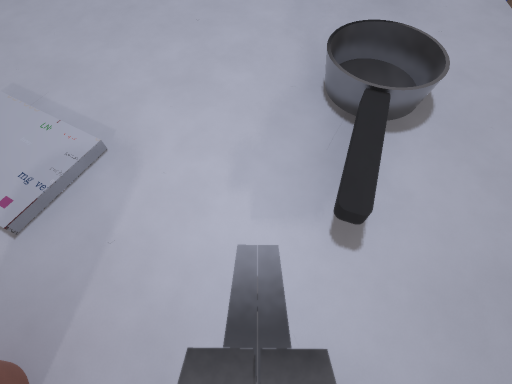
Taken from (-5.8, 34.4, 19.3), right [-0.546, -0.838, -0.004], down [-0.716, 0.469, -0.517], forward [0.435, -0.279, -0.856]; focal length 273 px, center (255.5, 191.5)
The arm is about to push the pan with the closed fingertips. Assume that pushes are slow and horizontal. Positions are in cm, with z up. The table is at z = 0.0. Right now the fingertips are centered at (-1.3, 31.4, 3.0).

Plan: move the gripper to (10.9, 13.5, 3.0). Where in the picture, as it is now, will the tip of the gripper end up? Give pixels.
(341, 57)

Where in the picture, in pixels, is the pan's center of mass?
(375, 81)

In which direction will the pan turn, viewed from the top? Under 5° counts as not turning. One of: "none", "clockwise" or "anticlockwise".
clockwise
